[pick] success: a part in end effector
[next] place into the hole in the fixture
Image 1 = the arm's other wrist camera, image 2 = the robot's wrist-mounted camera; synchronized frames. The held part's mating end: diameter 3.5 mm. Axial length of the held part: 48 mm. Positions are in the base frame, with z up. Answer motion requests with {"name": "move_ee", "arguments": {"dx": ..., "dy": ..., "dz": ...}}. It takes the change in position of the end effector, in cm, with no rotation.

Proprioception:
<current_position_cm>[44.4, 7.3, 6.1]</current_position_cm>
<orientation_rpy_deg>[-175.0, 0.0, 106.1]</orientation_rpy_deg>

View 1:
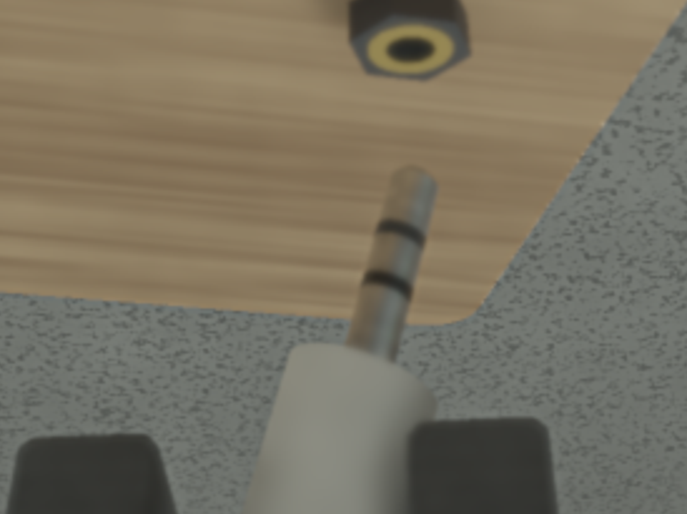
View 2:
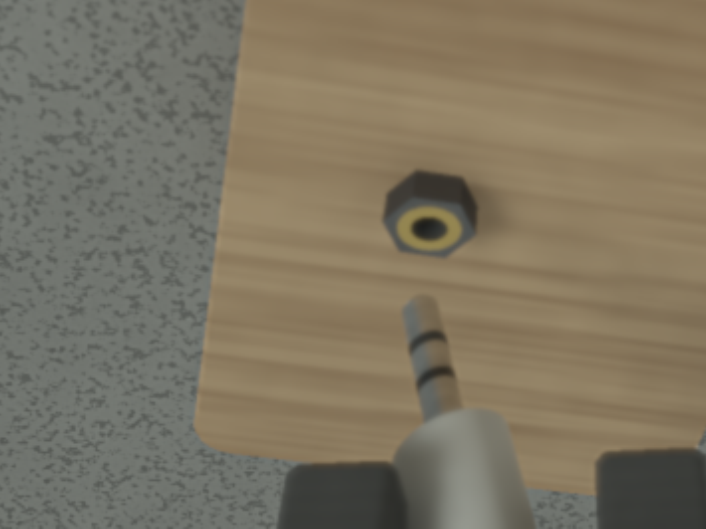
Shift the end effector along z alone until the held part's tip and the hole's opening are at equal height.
{"name": "move_ee", "arguments": {"dx": 0.0, "dy": 0.0, "dz": -0.9}}
